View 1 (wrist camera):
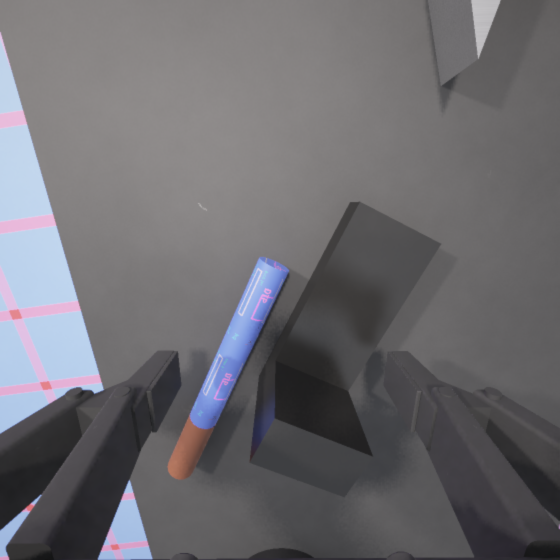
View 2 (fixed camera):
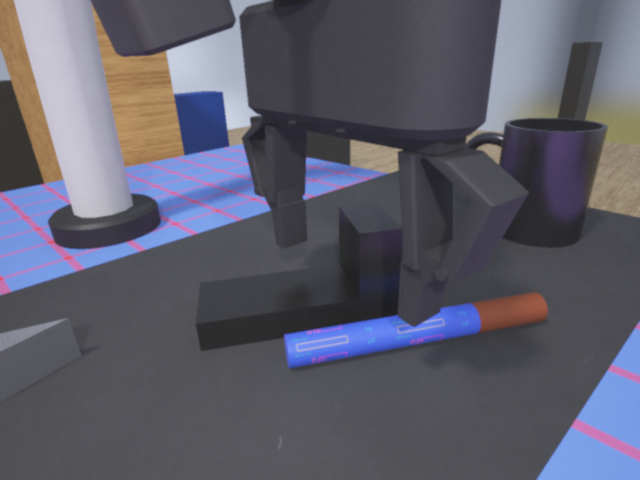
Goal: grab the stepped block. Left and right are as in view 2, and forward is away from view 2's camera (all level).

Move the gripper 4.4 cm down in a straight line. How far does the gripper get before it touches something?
About 1.9 cm
